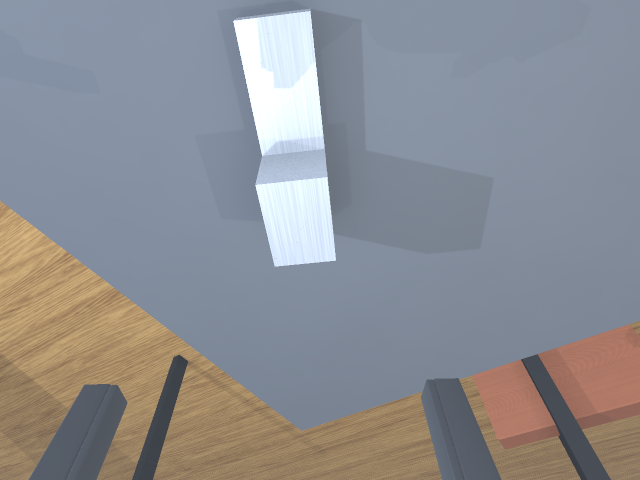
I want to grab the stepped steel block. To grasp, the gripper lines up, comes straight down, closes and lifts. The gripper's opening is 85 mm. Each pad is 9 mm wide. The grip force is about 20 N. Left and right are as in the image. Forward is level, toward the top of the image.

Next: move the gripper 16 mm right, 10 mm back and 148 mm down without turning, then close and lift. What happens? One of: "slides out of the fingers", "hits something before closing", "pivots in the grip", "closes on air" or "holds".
holds

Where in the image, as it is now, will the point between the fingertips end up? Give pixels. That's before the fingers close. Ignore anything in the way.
[319, 178]

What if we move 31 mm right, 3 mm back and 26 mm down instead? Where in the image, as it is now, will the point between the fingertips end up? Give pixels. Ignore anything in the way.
[370, 324]

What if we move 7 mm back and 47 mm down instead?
[284, 289]
